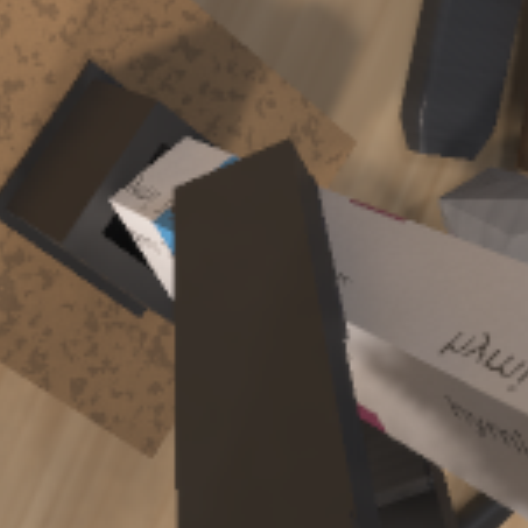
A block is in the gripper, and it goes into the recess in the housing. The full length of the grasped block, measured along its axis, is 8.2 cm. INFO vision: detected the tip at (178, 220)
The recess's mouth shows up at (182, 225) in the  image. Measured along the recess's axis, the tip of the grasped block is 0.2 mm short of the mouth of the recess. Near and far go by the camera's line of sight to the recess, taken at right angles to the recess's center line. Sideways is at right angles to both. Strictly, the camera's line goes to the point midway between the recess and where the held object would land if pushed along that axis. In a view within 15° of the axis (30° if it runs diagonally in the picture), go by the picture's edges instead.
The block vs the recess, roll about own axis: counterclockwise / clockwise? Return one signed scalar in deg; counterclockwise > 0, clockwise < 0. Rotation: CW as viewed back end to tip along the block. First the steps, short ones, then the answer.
Across its tip, its midline runs from (143, 249) to (213, 191)
Matched to the recess, that would run from (152, 259) to (204, 181)
So it's rolled about 19° clockwise
So: -19
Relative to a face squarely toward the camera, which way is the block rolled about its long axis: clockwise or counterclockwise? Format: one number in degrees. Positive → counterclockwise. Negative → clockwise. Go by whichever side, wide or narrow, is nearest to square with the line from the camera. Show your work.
Across its tip, its midline runs from (143, 249) to (213, 191)
Square to the camera, that would run from (158, 262) to (199, 178)
So it's rolled about 28° clockwise
So: -28
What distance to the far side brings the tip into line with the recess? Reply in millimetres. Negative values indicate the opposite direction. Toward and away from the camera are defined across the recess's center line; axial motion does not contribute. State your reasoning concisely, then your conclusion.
Tip at (178, 220), recess at (182, 225)
Gap along the axis ≈ 0.2 mm
Pushed straight in, it lands at (178, 219)
Its miss has a component of 6.2 px to the near side
Scale that way ≈ 5.8 px/mm
Offset = 6.2 / 5.8 = 1.1 mm
So: 1.1
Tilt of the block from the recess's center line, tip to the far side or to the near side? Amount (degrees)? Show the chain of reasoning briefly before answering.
Tip at (178, 220)
50 mm back along its center line: (407, 332)
If it were straight, that would be at (407, 332)
The difference has a component of 0.0 px to the far side
At about 6.93 px/mm, that's 0.0 / 6.93 = 0.0 mm
Its back end leans asin(0.0 / 50) = 0° that way
So: 0°
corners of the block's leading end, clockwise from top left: (112, 199), (183, 141), (241, 240), (174, 297)
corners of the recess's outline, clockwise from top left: (162, 142), (259, 218), (201, 306), (100, 233)
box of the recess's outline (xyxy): [100, 142, 259, 306]
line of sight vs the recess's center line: 34°
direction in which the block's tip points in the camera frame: [-0.39, -0.14, 0.91]
